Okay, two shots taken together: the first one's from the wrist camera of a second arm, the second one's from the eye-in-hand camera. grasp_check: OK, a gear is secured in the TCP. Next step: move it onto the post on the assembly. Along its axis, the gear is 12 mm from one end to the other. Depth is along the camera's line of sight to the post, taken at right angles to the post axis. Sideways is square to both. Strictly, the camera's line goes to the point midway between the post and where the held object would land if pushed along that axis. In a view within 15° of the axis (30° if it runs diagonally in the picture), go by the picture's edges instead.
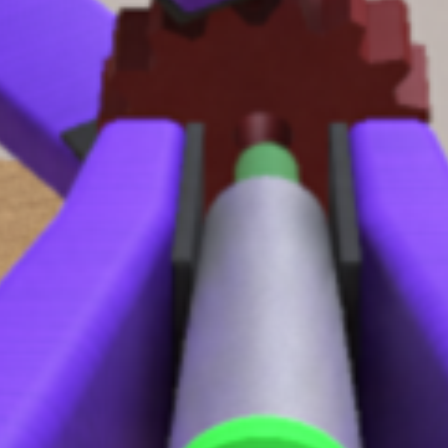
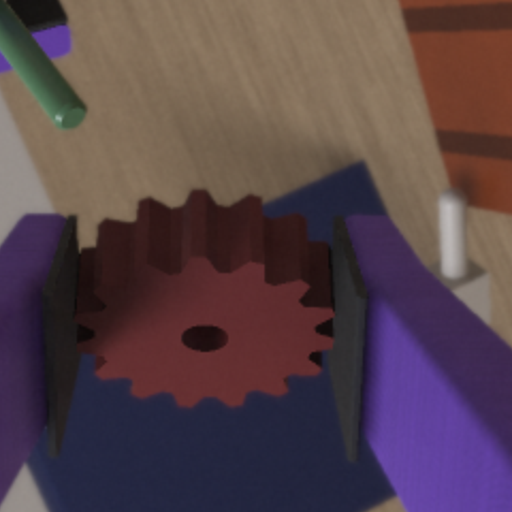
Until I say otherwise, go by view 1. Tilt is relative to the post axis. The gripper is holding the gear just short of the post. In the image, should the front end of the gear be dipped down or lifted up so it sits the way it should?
up

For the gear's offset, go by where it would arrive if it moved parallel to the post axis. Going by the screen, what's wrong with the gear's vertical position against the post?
It's low
